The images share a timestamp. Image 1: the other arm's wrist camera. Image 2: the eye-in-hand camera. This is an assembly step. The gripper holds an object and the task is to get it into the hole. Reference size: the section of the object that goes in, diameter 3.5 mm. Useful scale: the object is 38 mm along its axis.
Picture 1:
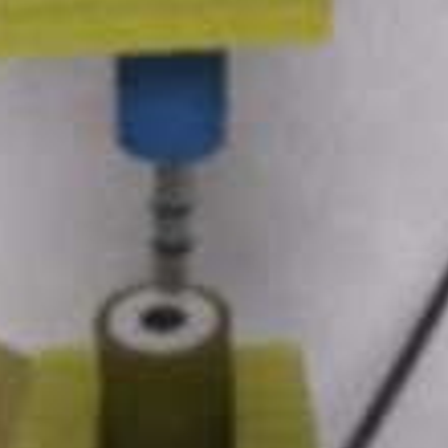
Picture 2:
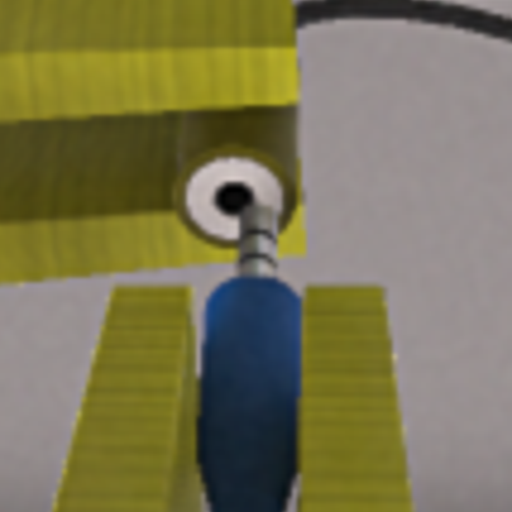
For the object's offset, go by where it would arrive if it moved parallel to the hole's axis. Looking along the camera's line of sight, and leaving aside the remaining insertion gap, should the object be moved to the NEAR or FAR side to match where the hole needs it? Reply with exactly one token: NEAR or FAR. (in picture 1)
NEAR
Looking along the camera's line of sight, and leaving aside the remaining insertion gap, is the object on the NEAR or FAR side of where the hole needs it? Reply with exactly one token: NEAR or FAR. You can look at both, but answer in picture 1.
FAR
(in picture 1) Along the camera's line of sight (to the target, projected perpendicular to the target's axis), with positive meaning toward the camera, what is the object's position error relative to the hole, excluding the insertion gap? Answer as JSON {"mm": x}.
{"mm": -2.1}
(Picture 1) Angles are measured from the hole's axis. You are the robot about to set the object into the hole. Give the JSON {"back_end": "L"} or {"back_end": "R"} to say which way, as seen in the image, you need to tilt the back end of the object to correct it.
{"back_end": "L"}
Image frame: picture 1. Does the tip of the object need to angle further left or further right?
Further right
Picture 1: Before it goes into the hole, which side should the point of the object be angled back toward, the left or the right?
It should be angled back toward the right.
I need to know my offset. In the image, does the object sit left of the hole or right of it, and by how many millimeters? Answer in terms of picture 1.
Right of it, 0.9 mm
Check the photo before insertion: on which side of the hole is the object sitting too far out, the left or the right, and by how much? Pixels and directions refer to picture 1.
The right, 0.9 mm
